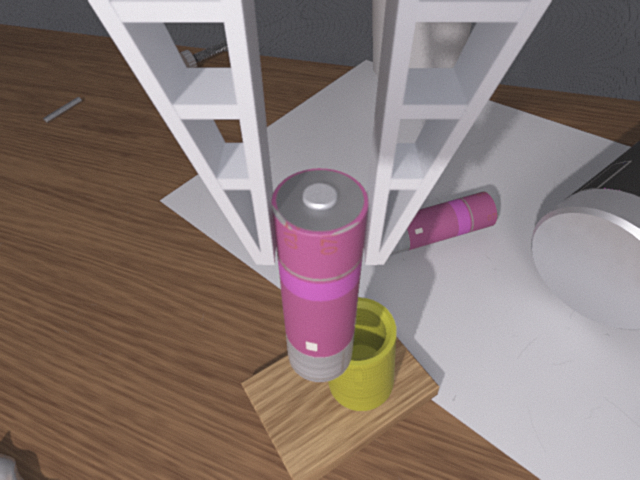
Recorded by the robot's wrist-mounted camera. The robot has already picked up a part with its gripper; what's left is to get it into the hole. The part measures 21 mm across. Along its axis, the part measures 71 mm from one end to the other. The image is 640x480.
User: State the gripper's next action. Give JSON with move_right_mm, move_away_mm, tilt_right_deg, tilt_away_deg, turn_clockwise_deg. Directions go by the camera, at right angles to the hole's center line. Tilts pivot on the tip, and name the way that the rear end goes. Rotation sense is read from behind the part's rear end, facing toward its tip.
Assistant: {"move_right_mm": 14.1, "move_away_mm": 16.0, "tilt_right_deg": -6, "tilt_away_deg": 1, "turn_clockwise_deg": 0}
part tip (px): (320, 352)
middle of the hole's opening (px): (357, 329)
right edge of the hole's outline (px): (385, 325)
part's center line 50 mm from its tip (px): (320, 257)
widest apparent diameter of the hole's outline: 58 px
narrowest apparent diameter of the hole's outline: 50 px
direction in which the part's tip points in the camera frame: [0.00, 0.66, 0.75]
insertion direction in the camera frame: [0.10, 0.66, 0.75]
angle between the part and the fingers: 0°
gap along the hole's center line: 16 mm
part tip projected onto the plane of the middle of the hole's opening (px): (324, 373)
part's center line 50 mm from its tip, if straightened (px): (300, 256)
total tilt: 6°
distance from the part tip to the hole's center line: 21 mm
